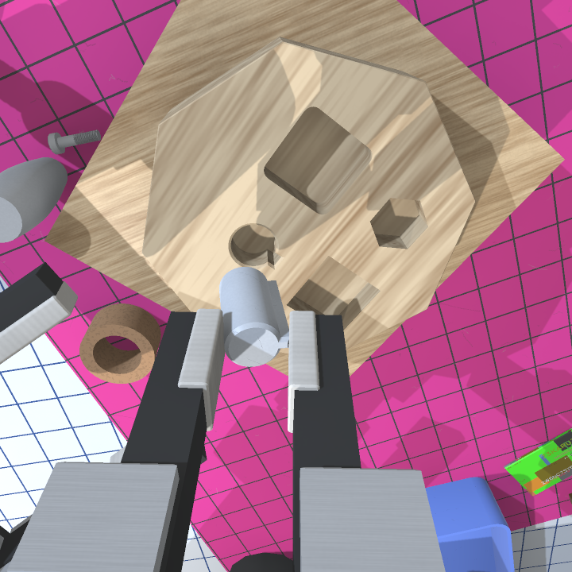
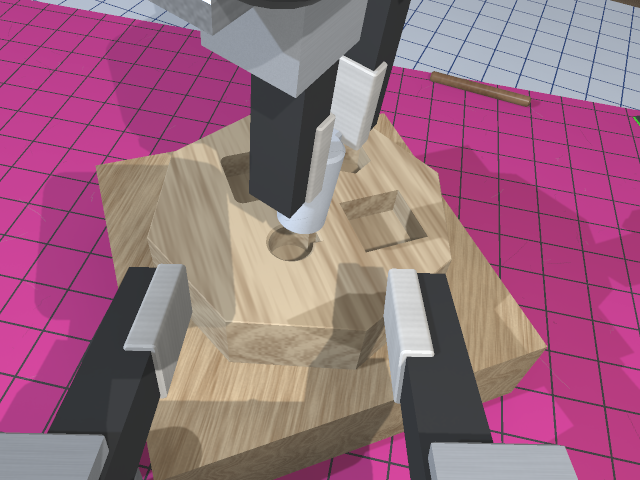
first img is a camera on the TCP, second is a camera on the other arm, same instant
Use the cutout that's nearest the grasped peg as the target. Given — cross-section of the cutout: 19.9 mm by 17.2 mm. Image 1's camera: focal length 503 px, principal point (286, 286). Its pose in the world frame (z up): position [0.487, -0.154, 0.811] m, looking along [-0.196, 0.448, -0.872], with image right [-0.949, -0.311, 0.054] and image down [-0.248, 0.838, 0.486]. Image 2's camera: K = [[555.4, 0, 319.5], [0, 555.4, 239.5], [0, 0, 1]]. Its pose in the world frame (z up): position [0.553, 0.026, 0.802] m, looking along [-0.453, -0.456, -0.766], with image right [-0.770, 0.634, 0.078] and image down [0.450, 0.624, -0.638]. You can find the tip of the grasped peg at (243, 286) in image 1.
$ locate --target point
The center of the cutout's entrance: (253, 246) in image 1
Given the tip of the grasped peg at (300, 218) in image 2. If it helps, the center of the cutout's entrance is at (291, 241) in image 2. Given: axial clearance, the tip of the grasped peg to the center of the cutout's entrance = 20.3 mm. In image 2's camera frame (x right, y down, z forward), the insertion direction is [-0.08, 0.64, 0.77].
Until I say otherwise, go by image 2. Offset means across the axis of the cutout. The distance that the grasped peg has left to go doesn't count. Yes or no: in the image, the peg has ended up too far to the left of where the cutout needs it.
No
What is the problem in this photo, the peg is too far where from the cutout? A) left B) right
B
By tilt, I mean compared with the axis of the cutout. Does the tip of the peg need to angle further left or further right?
Further right
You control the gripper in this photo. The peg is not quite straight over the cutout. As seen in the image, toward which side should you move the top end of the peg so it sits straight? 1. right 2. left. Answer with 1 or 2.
2
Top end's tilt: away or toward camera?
away
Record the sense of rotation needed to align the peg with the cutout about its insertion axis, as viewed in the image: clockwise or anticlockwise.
clockwise
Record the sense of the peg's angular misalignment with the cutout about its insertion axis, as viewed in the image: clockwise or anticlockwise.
anticlockwise
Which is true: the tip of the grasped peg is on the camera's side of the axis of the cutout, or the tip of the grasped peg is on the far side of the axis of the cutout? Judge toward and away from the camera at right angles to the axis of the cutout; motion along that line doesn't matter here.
Camera's side
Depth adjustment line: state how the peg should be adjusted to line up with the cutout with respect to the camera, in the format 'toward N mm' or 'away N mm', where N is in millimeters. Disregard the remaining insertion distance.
away 6.0 mm
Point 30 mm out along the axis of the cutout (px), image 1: (253, 285)
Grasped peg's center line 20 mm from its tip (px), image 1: (249, 320)
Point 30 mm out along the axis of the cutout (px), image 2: (294, 185)
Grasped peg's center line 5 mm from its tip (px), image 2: (303, 208)
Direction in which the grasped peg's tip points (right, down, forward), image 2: [-0.20, 0.66, 0.72]
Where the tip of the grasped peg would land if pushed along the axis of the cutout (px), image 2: (297, 254)
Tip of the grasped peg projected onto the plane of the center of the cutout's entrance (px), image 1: (244, 260)
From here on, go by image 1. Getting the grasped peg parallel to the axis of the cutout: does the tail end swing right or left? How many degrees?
6° left
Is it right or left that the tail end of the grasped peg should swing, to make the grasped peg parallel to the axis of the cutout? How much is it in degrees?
6° left
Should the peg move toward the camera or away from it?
toward
